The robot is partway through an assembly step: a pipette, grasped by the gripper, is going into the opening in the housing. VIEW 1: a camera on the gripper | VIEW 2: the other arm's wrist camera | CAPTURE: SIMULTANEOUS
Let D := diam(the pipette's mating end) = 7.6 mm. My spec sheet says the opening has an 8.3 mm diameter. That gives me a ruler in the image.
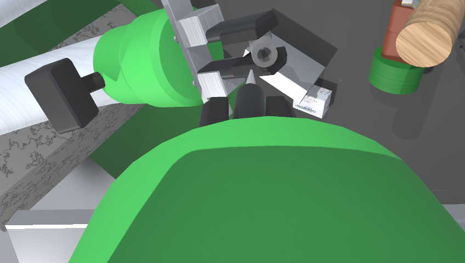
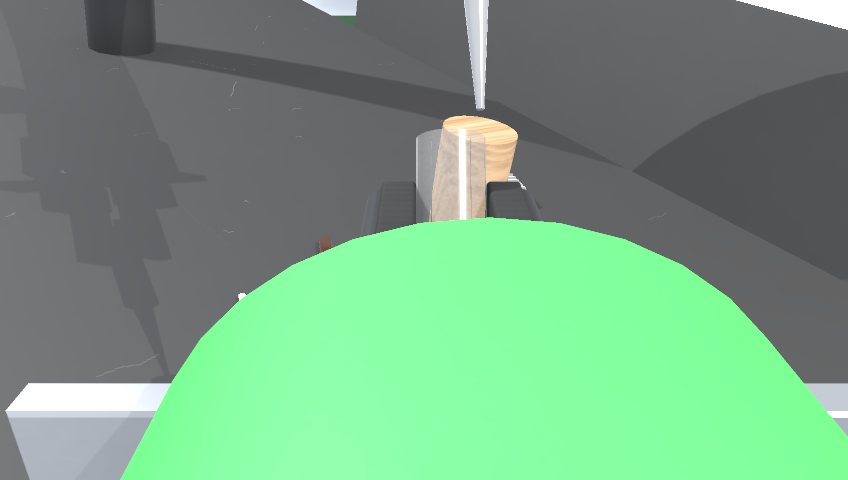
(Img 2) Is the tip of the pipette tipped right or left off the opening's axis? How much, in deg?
Right, 1.2 degrees

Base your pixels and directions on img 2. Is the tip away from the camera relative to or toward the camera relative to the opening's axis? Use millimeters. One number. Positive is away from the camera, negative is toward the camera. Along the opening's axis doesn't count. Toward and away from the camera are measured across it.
-9

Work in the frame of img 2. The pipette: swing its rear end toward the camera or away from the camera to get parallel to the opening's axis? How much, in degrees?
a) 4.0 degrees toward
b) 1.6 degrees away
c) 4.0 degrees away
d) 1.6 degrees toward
c

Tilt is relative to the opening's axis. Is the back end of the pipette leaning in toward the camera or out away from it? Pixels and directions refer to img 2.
toward

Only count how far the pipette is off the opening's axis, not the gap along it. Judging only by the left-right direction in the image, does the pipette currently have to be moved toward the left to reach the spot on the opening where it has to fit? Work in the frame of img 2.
Yes
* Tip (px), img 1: [251, 70]
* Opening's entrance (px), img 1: [264, 54]
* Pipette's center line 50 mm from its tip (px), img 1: [249, 104]
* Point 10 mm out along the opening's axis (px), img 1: [266, 59]
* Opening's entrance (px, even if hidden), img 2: [450, 140]
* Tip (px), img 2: [480, 109]
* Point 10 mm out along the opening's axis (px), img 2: [450, 94]
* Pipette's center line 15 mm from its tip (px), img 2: [477, 35]
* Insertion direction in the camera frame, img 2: [0.00, 0.98, -0.18]
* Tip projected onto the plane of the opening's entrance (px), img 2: [480, 123]
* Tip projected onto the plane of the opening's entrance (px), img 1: [251, 69]

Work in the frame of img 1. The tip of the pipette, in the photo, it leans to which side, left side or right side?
right

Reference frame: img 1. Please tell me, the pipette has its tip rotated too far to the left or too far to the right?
Too far to the right.

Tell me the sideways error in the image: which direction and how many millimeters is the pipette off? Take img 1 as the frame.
Left, 9 mm
